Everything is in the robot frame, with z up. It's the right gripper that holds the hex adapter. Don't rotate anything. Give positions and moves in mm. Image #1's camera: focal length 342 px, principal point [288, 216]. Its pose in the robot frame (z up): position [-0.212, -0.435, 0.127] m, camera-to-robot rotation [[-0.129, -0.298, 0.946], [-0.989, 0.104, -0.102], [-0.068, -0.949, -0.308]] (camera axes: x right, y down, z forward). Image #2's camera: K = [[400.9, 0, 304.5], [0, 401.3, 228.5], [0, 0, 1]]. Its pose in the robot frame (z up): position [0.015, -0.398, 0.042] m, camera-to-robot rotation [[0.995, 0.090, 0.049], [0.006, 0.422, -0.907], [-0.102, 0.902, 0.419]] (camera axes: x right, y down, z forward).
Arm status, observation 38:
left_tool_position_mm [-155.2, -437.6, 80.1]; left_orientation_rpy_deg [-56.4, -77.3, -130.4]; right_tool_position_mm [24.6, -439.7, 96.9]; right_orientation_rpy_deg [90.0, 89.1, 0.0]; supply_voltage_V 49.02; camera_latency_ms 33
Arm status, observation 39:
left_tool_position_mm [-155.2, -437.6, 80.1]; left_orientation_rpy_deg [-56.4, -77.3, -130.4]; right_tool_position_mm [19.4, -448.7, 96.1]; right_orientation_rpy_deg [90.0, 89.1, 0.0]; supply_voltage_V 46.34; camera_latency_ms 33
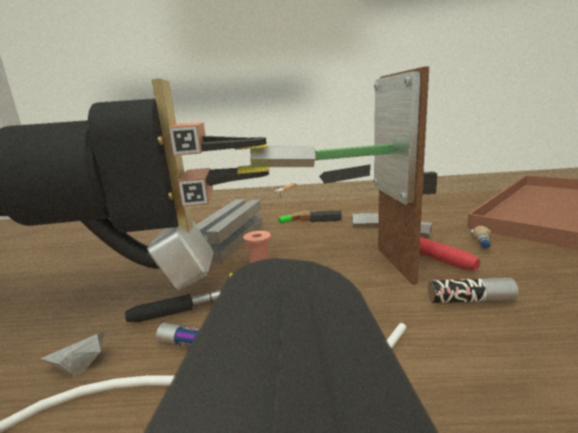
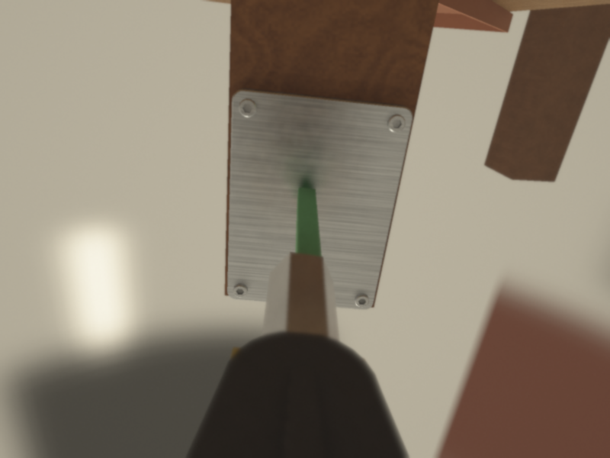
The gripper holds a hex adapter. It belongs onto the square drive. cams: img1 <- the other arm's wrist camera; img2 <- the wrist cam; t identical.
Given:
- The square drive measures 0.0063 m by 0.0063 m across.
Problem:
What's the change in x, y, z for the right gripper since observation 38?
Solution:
[-5.2, -9.0, -0.8]
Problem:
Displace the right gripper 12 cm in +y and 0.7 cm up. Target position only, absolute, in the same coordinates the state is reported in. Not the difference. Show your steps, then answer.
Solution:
Now at [19.4, -448.7, 96.1]
Move by [0.0, 120.0, 7.0]
x: 19.4 + 0.0 = 19.4
y: -448.7 + 120.0 = -328.7
z: 96.1 + 7.0 = 103.1
=> [19.4, -328.7, 103.1]
